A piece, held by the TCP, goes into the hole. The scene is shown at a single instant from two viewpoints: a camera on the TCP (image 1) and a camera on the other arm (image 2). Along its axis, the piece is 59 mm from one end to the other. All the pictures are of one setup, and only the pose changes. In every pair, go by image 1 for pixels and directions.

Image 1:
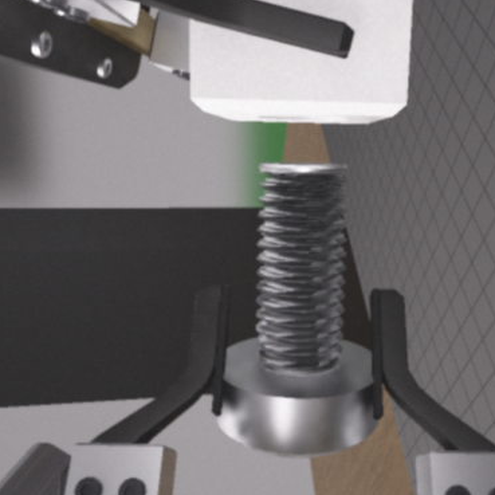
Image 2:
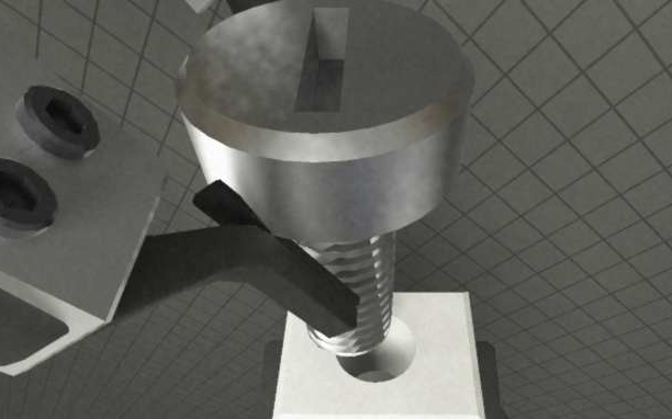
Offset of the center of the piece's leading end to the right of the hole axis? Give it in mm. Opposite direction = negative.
0.5
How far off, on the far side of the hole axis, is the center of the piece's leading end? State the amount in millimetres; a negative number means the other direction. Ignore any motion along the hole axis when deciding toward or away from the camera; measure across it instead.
-6.0
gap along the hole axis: 9.8 mm

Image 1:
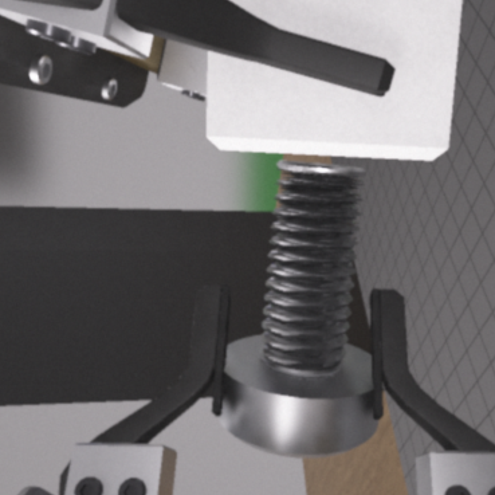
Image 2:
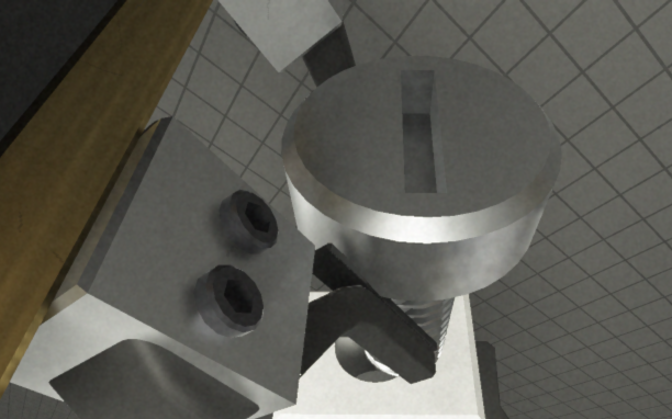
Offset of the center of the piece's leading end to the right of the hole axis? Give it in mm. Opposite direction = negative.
-0.7
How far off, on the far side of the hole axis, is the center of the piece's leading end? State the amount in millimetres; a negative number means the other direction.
6.6
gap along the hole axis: 2.6 mm

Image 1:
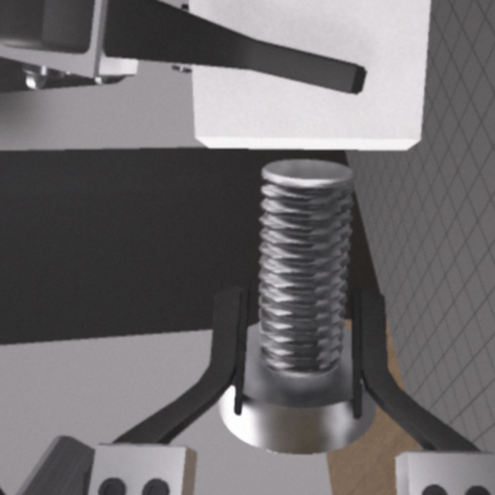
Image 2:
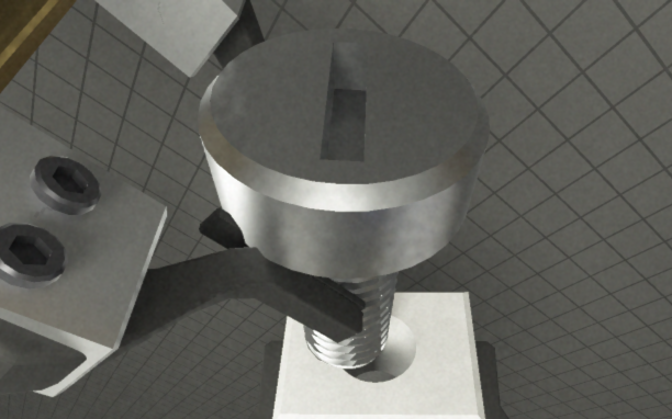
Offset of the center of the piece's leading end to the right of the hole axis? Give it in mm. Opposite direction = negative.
-0.3
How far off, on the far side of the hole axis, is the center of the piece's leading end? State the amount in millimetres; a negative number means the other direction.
-6.7
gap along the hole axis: 6.2 mm
